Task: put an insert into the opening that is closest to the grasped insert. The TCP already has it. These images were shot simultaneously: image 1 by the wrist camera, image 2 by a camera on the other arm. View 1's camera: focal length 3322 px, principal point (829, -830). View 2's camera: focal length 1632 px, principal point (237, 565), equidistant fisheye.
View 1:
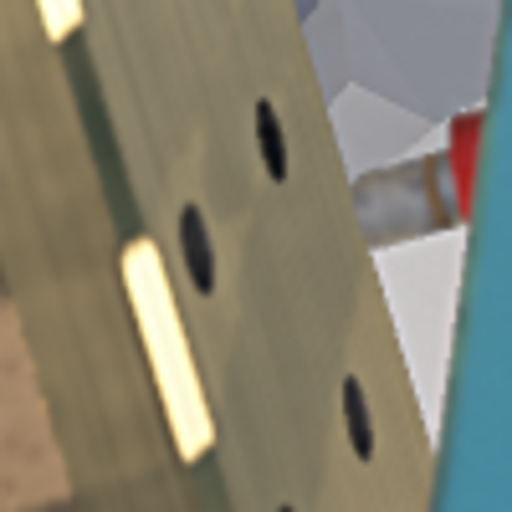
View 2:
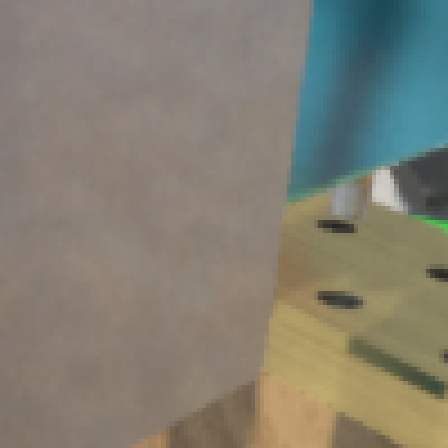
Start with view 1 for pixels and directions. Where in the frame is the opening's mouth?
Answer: (197, 249)
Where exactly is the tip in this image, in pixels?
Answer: (366, 212)
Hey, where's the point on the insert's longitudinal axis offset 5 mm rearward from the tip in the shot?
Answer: (452, 188)
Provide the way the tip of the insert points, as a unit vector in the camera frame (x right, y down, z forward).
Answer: [-0.95, 0.29, 0.07]
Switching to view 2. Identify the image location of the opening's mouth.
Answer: (340, 299)
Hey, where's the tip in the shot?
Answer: (348, 212)
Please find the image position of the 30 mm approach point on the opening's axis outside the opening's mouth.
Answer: (381, 26)
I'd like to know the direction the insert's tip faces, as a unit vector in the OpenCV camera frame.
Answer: [-0.12, 0.86, 0.50]
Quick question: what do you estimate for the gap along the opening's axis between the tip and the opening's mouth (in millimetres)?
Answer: 10 mm
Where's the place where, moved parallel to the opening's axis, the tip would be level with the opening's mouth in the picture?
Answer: (335, 301)
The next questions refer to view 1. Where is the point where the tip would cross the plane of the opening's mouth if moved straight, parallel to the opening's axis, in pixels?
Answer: (194, 260)
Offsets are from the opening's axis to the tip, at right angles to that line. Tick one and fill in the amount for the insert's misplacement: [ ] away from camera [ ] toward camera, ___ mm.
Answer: Toward camera, 1 mm
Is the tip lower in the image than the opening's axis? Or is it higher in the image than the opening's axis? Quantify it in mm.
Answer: Lower, 1 mm
